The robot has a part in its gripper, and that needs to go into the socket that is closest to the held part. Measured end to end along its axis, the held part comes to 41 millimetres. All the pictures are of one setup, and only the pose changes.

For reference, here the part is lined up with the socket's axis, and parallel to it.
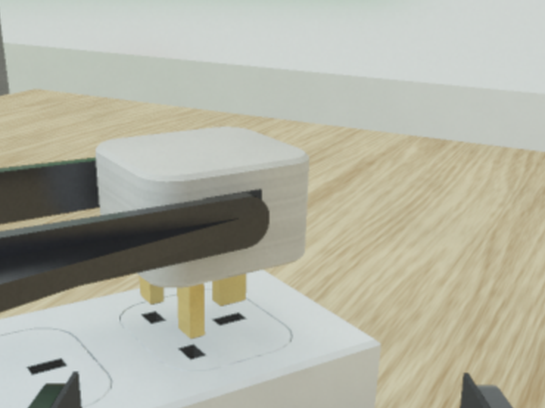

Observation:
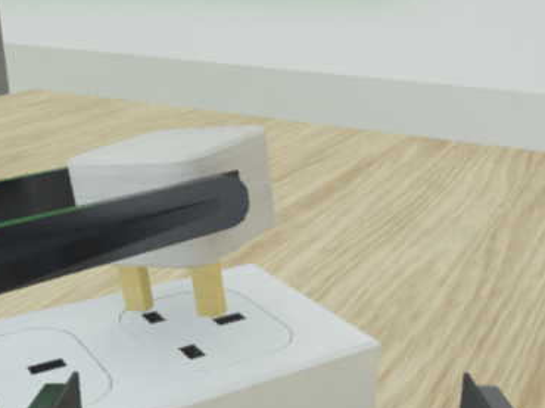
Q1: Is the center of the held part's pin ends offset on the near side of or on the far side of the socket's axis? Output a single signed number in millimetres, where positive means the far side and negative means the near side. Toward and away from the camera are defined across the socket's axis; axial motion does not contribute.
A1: +7
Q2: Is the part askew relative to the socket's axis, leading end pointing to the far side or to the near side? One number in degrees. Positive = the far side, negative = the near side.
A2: -5
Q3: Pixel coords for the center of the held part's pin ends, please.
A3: (194, 298)
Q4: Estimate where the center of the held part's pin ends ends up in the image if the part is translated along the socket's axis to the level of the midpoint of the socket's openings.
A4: (194, 314)
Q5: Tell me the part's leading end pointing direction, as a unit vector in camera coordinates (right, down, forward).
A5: [0.11, 0.92, 0.37]

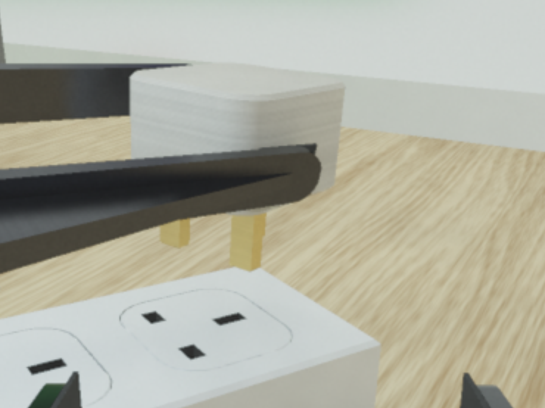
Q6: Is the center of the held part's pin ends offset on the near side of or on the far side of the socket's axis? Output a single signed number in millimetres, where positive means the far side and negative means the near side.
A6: +4
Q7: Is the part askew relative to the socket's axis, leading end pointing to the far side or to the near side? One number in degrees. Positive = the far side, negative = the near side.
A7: -1
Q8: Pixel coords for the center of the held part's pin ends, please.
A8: (232, 246)
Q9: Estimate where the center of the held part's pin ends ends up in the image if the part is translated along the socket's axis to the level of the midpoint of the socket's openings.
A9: (232, 319)
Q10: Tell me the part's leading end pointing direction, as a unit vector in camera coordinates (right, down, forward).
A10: [-0.07, 0.90, 0.43]
